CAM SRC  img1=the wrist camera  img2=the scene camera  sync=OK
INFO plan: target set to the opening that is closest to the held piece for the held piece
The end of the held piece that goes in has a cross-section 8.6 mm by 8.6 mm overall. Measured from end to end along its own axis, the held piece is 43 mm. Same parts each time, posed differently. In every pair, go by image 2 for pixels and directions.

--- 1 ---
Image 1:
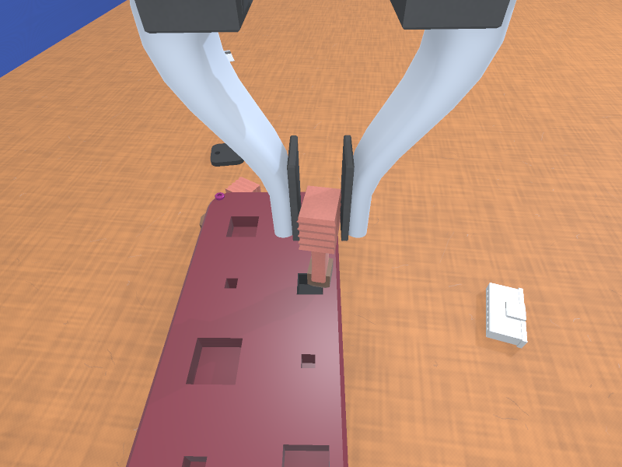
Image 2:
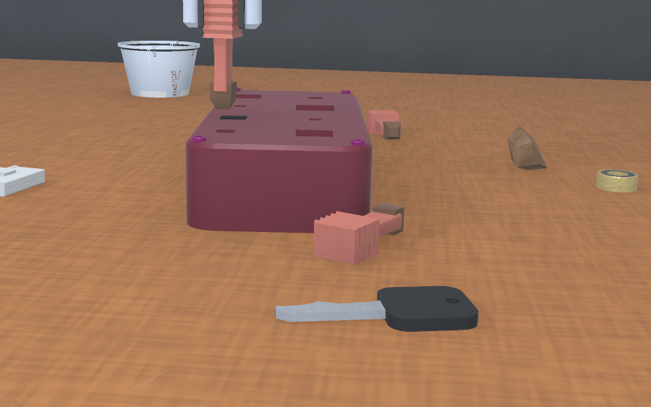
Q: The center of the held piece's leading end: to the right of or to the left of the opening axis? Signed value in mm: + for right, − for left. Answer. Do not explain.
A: -4.0
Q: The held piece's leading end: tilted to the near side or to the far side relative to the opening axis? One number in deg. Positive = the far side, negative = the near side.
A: 0.0
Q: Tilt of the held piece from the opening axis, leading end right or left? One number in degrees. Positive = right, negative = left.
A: 0.0

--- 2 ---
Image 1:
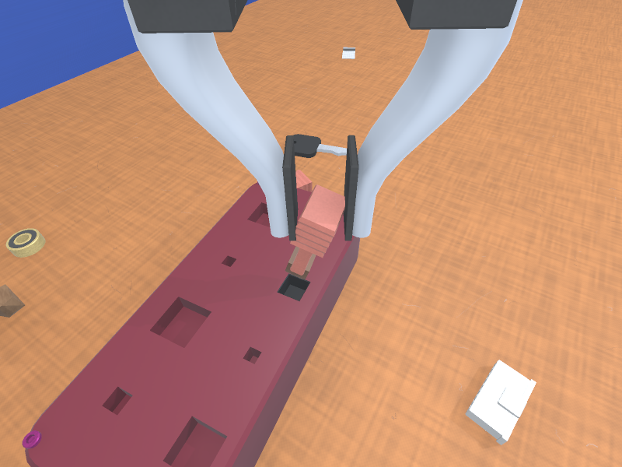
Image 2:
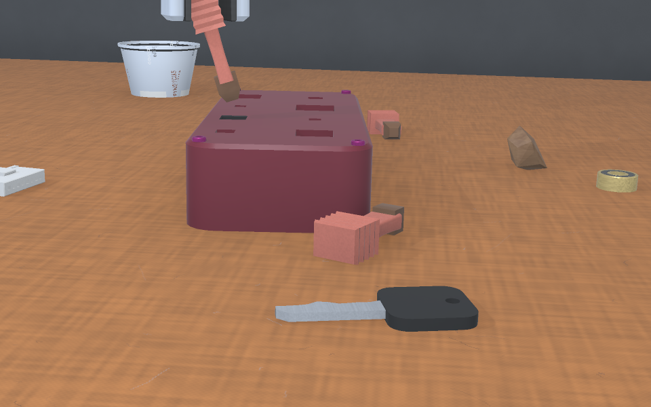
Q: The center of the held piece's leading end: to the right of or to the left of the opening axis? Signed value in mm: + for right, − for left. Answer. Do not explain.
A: -0.5
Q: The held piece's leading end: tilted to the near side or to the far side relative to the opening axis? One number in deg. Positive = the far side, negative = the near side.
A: -2.8
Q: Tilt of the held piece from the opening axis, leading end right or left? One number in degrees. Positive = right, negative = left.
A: 17.0

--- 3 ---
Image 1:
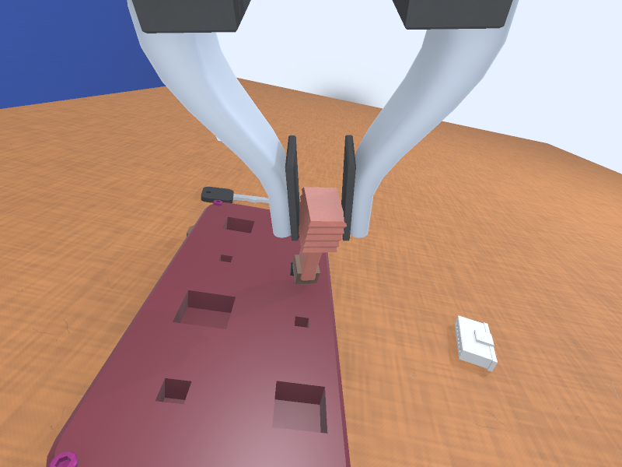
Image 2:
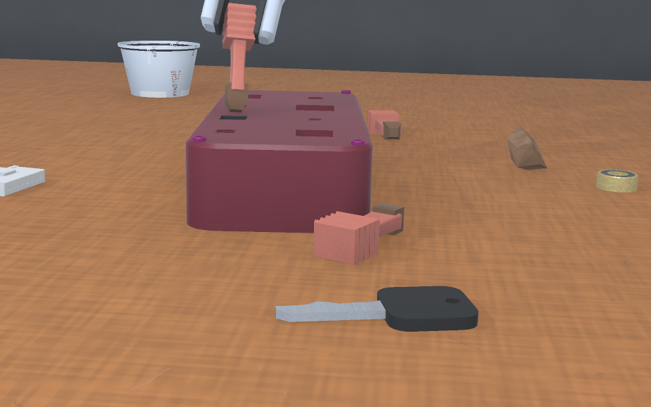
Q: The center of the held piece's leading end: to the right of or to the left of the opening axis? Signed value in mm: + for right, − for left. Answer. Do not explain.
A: 0.9
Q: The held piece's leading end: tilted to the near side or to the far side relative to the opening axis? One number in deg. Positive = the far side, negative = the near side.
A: -21.9
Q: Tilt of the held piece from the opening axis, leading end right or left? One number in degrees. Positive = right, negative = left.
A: -2.1

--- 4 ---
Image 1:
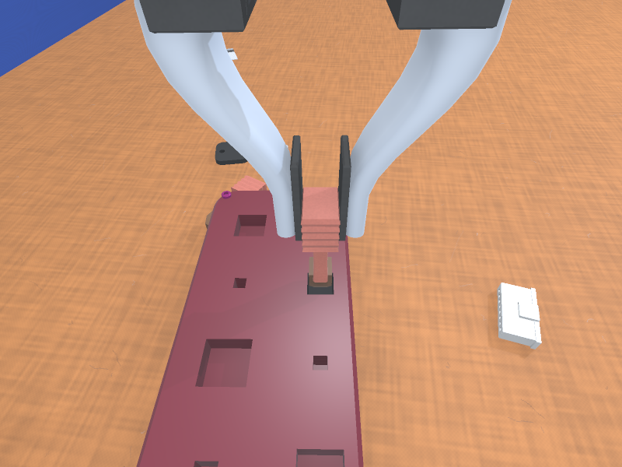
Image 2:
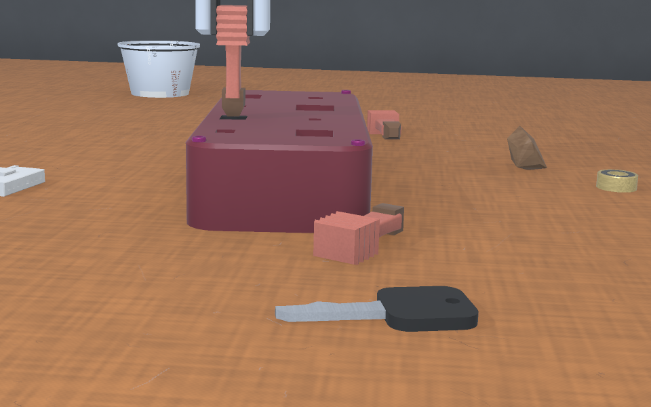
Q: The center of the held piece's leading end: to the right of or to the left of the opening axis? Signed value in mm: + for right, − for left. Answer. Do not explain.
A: 0.0
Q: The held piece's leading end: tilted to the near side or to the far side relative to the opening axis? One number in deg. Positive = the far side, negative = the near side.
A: 0.0
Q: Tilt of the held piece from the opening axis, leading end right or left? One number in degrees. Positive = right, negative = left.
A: 0.0

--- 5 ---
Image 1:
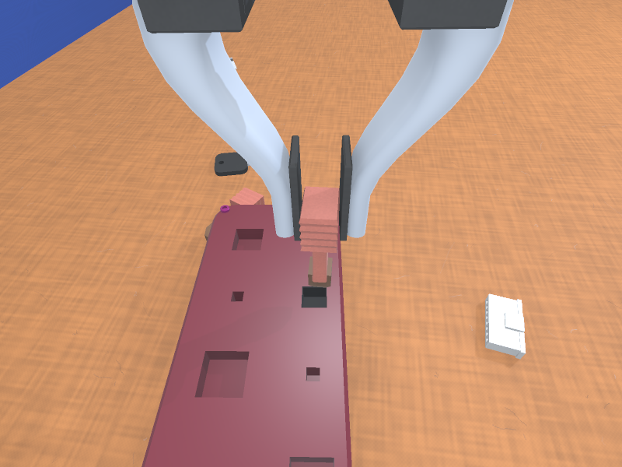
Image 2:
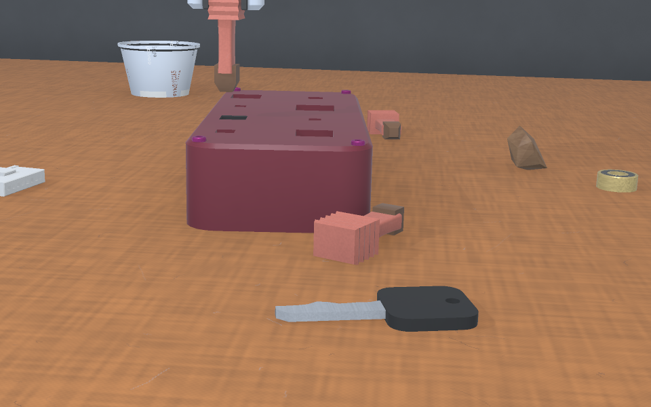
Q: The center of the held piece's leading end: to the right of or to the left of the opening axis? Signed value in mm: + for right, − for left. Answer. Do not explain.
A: -2.6
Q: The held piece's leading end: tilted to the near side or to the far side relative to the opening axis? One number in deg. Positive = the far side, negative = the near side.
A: 0.0
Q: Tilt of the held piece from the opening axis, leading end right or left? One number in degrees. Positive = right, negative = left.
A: 0.0
